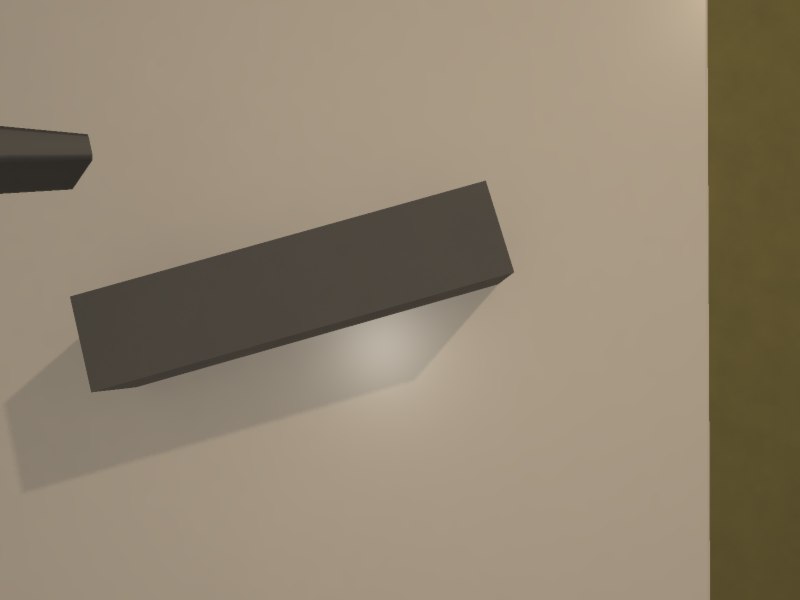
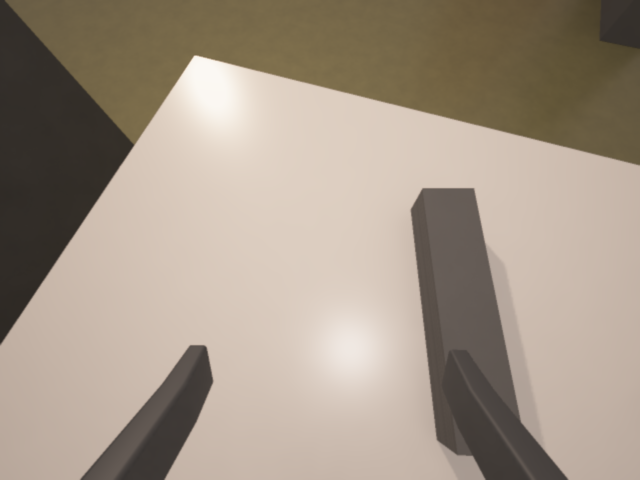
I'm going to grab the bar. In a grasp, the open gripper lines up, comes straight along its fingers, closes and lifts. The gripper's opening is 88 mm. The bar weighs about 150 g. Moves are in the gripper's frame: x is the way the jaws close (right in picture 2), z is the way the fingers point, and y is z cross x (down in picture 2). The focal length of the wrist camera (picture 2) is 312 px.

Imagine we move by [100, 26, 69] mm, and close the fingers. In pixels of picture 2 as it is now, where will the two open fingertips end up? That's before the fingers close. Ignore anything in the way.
[418, 311] and [566, 314]

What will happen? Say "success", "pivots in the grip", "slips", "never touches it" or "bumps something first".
success

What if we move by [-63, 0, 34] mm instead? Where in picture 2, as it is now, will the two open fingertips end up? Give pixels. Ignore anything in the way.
[104, 307] and [286, 310]

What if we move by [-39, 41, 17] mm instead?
[155, 399] and [336, 403]

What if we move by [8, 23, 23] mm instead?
[251, 364] and [438, 367]

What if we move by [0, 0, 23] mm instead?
[228, 324] and [426, 327]
